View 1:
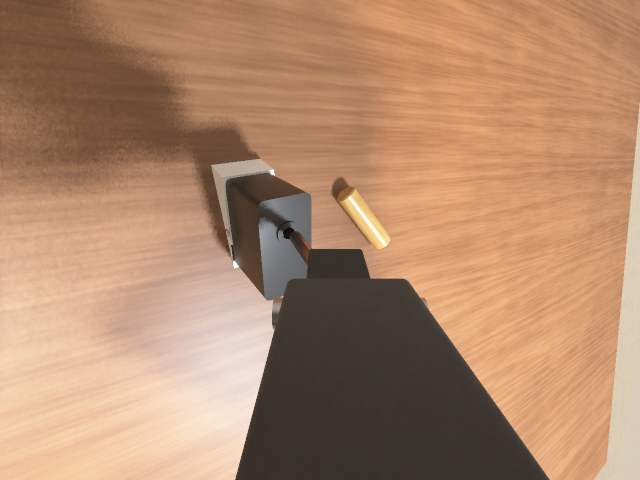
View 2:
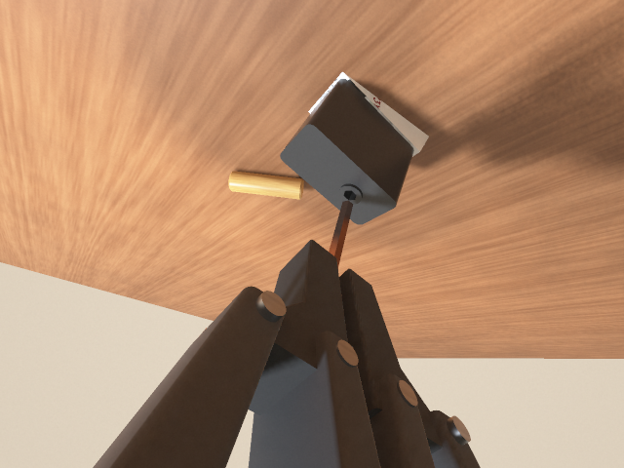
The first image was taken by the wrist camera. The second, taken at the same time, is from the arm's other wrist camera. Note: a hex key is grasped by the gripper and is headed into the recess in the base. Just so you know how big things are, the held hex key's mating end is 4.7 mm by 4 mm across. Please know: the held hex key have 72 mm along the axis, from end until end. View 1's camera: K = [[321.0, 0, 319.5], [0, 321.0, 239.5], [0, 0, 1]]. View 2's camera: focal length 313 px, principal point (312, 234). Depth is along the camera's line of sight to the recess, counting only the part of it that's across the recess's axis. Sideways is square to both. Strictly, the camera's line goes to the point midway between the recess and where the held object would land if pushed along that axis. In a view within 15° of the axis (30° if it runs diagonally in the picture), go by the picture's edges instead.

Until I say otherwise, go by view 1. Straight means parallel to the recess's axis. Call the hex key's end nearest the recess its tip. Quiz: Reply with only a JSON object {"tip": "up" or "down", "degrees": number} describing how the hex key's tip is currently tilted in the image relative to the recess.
{"tip": "up", "degrees": 8.4}
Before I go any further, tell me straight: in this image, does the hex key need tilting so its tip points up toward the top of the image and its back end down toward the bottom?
No
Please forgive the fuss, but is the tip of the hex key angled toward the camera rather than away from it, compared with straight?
No
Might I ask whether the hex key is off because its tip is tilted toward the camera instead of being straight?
No
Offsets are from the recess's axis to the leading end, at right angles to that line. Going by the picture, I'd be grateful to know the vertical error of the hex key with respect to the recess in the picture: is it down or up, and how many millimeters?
Up, 0.6 mm
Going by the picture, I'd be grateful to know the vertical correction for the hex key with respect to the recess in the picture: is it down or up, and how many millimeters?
Down, 0.6 mm
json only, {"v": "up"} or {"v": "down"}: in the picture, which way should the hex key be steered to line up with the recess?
{"v": "down"}
